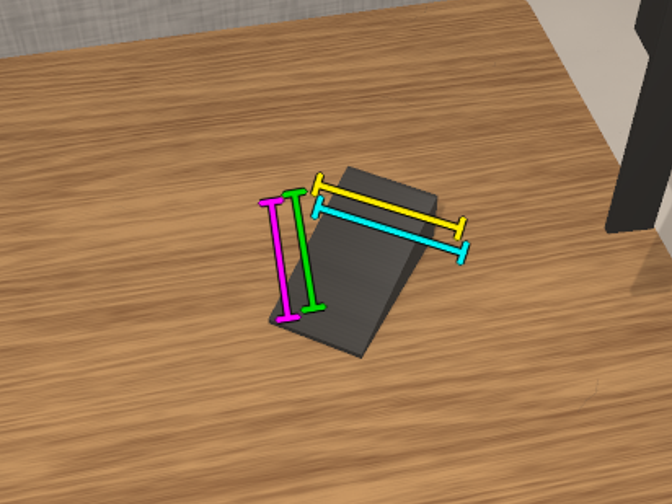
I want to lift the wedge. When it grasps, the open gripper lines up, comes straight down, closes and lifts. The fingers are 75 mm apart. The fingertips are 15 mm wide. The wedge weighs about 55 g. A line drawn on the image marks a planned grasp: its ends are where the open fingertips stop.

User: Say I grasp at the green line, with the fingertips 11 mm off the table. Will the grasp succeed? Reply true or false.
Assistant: false
